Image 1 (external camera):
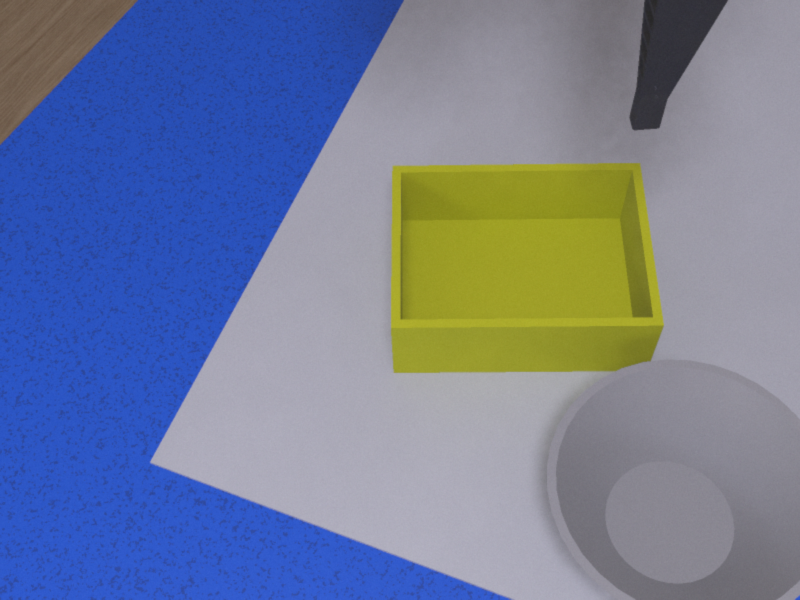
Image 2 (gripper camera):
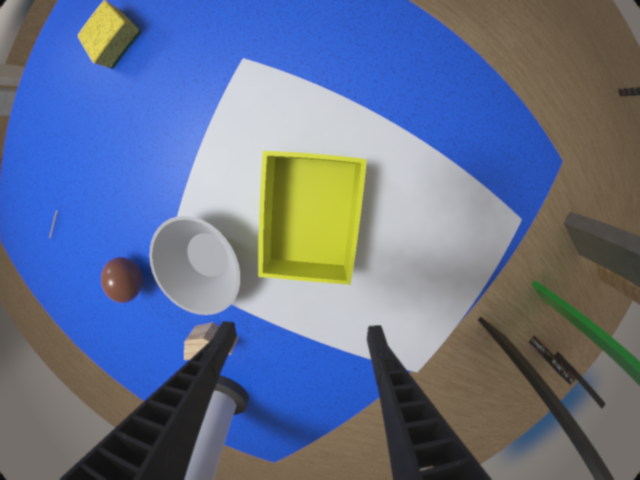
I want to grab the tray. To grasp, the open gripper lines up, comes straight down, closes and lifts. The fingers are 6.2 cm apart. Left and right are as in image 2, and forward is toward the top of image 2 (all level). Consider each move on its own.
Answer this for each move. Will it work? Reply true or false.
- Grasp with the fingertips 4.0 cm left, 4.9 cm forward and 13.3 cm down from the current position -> true
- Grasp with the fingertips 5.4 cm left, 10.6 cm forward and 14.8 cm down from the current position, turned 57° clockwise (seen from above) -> false
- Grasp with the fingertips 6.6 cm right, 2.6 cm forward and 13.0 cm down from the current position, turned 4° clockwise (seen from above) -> true
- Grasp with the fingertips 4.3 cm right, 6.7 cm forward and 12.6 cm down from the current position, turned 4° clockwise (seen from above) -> true
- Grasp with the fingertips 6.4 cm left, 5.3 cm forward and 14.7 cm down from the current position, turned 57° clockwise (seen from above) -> false
